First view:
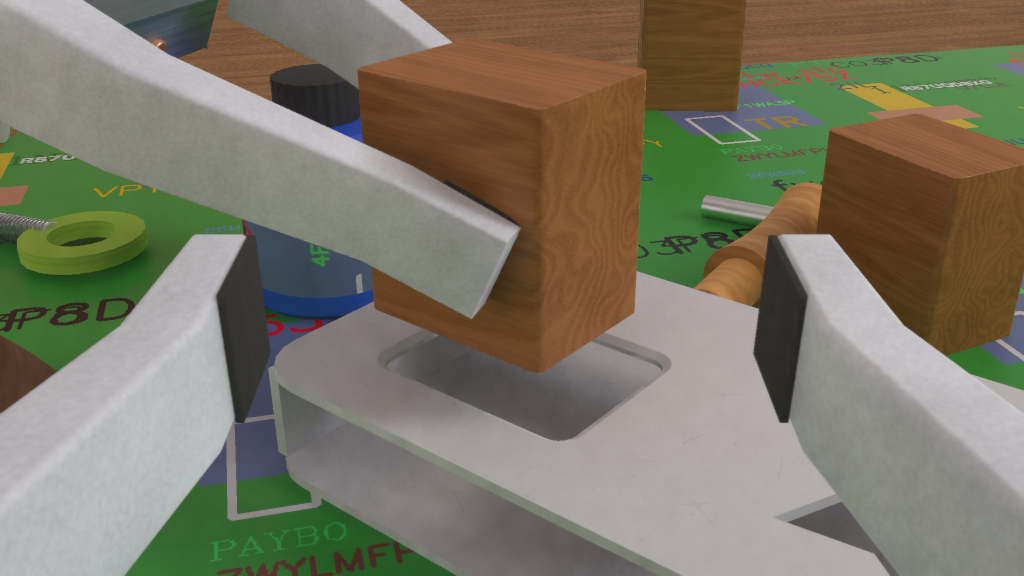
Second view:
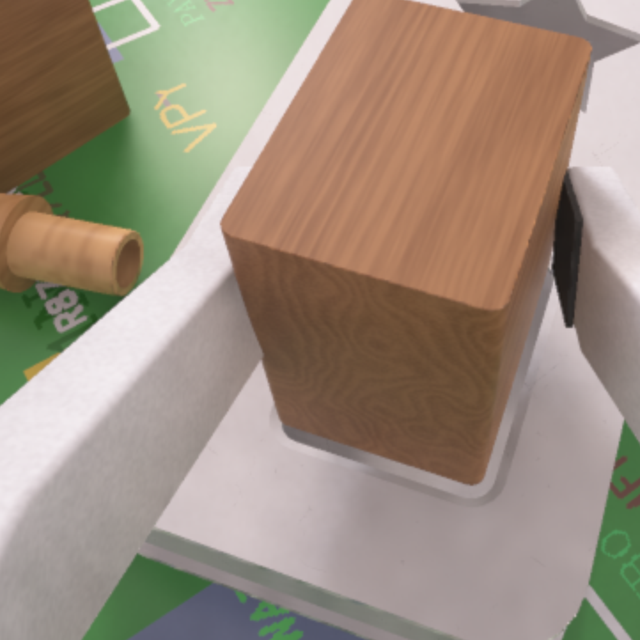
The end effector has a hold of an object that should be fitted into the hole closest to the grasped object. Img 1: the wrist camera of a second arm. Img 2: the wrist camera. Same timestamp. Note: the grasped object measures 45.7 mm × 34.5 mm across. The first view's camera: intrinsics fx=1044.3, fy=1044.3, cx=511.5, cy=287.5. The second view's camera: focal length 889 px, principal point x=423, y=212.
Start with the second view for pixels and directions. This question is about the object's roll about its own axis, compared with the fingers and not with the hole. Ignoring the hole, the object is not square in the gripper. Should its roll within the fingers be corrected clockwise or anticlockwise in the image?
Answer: Anticlockwise
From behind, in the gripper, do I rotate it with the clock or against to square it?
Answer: against
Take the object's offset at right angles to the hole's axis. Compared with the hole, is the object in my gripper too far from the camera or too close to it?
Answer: It's too close to the camera.
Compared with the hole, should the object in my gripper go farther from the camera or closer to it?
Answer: It should go farther from the camera.
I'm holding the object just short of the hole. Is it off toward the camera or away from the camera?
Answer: It's off toward the camera.
